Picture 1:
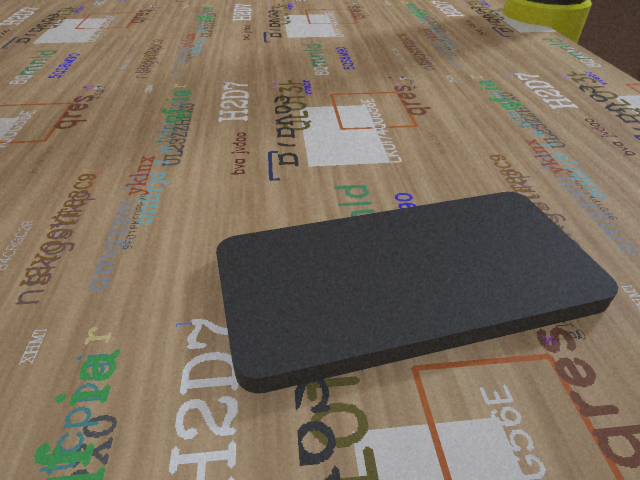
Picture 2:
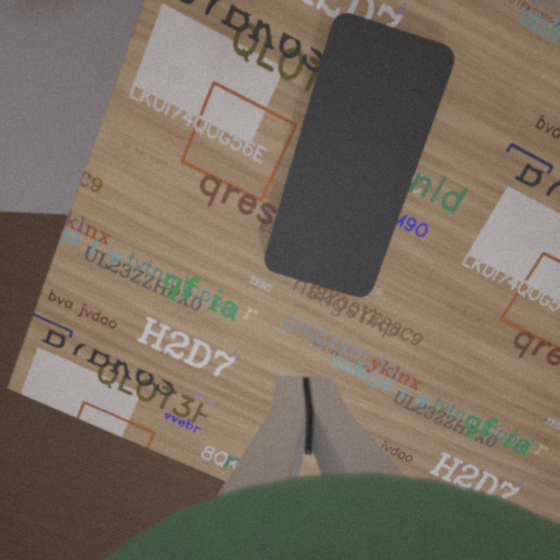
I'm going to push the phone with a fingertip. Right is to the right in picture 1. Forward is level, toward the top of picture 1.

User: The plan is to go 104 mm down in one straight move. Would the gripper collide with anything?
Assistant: Yes
